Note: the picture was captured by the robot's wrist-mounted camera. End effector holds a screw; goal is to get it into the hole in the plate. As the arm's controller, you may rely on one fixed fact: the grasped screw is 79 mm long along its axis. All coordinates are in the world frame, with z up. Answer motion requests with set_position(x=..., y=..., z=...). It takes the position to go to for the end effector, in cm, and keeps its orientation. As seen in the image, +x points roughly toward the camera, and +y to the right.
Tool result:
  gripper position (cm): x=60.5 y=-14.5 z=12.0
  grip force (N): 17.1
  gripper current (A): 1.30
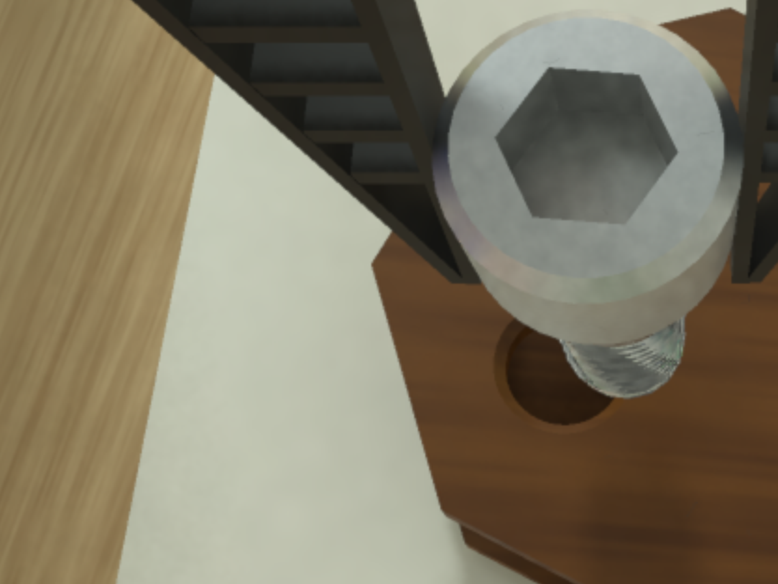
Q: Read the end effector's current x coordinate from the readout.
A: 60.5 cm
